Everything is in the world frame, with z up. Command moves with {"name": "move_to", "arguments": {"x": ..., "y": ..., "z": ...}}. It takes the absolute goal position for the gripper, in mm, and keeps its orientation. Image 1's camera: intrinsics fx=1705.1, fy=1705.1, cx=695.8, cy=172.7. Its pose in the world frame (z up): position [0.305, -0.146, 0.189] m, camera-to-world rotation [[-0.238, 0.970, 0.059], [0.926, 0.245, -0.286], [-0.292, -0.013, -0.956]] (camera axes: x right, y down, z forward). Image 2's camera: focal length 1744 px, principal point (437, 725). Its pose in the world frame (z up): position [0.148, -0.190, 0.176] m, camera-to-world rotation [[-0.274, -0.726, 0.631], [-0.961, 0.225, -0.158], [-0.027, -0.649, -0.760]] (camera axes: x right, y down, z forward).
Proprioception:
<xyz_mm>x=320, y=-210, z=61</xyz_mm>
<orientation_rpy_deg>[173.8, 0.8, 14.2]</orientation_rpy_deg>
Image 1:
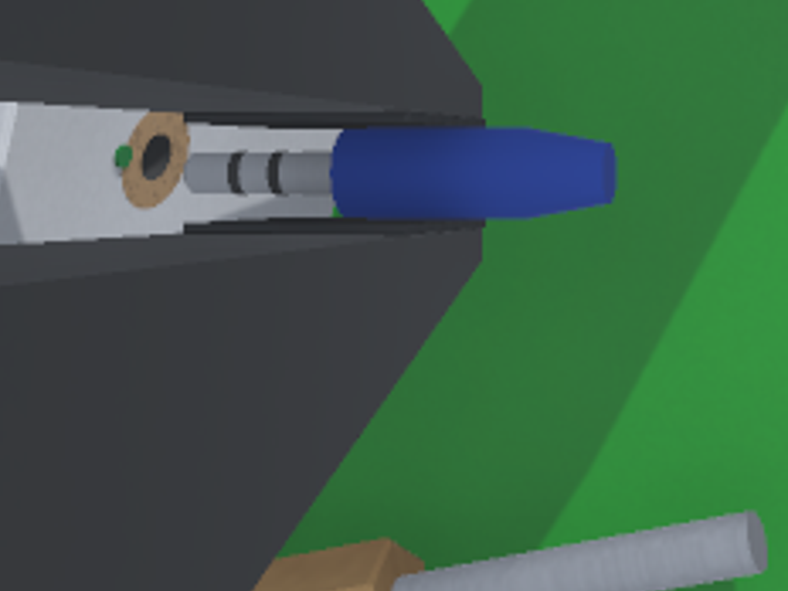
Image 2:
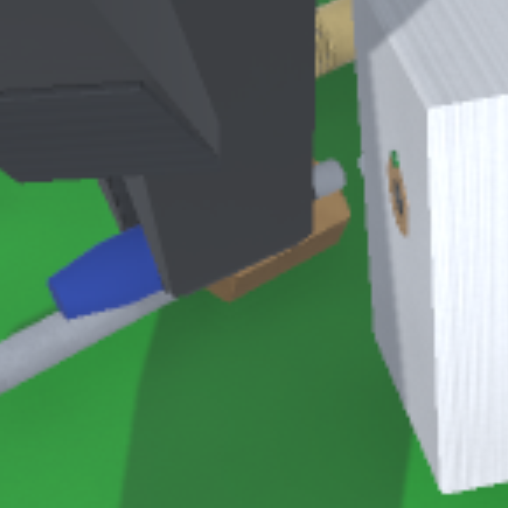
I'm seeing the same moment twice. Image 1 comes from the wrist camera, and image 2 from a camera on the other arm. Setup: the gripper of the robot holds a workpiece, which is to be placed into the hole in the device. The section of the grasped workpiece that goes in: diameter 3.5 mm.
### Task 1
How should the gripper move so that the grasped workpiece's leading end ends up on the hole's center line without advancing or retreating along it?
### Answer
{"name": "move_to", "arguments": {"x": 320, "y": -210, "z": 56}}
